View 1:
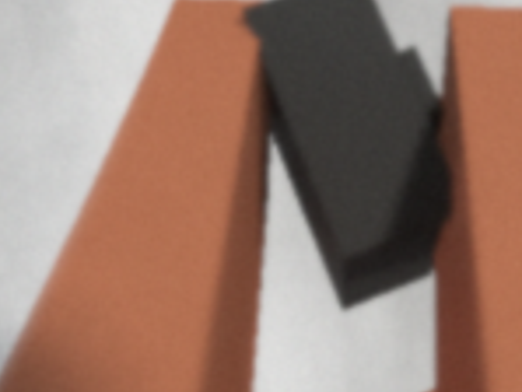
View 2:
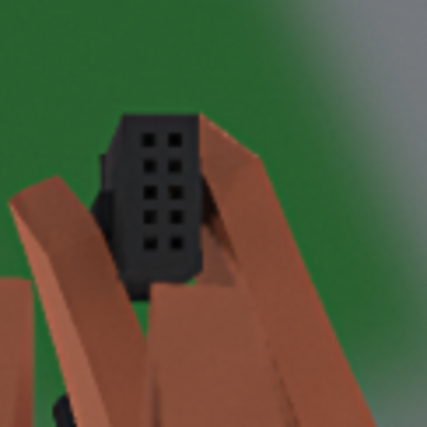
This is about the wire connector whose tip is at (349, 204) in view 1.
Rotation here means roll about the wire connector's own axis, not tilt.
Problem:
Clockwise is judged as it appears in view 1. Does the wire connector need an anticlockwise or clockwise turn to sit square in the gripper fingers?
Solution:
Clockwise
